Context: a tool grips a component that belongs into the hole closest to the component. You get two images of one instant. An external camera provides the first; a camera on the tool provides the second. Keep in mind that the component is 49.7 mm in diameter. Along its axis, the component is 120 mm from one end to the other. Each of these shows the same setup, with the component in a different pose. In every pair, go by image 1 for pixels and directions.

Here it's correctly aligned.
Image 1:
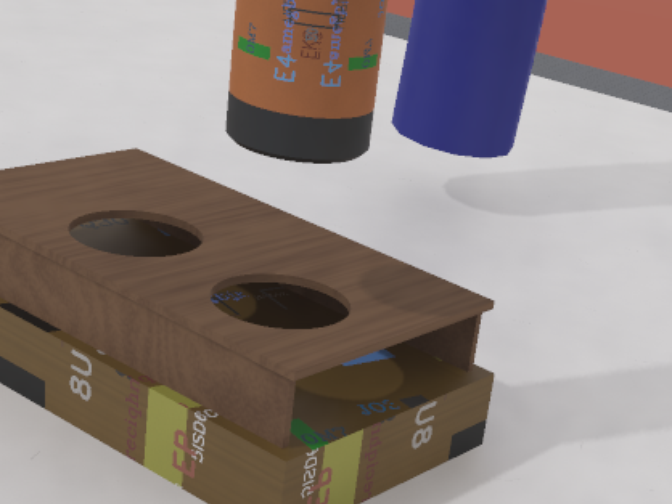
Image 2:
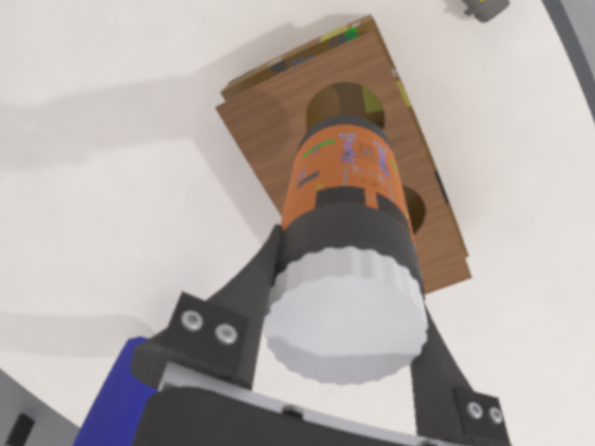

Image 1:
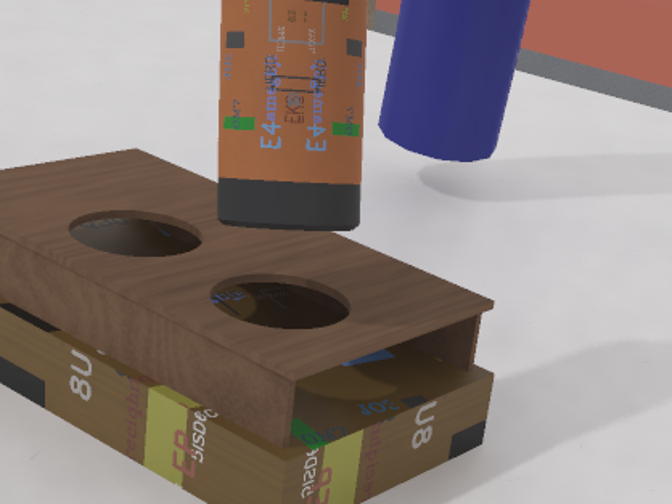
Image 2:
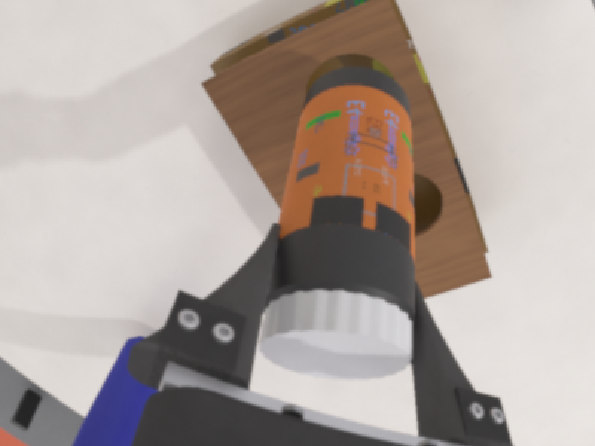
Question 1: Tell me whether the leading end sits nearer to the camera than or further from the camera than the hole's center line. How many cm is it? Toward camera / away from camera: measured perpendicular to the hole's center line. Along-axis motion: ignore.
0.7 cm nearer
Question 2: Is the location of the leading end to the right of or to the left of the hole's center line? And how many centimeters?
0.0 cm
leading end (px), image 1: (288, 226)

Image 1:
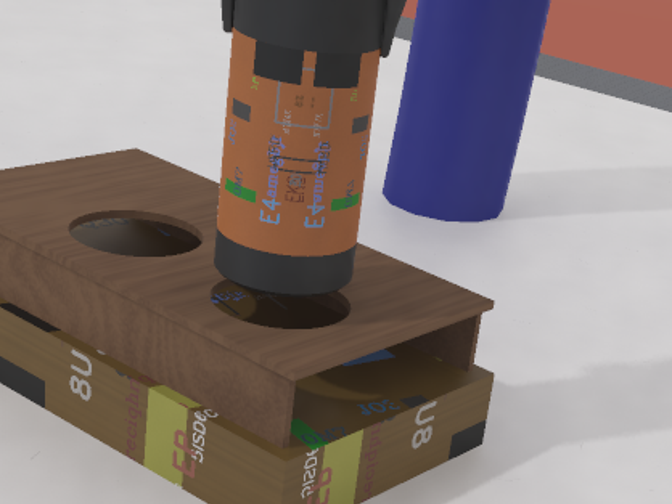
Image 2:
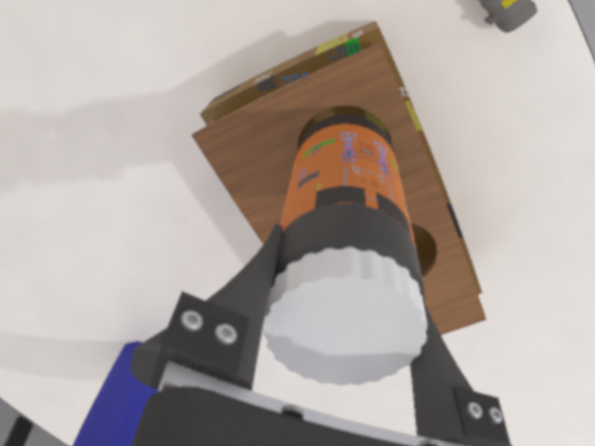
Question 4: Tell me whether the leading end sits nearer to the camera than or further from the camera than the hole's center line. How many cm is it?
0.0 cm
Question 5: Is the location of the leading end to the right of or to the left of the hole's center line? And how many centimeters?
0.0 cm
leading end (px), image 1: (283, 272)

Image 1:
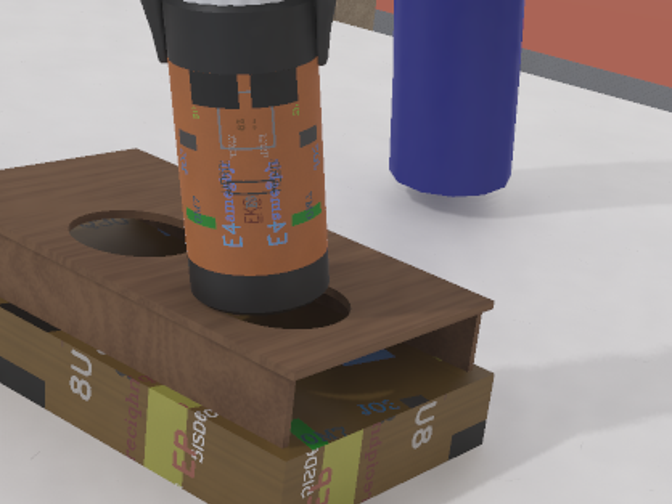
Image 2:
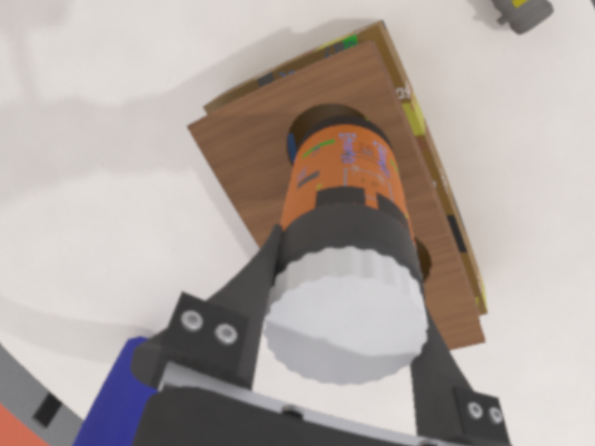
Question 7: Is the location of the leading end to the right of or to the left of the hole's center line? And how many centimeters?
0.8 cm left
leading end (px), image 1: (261, 288)
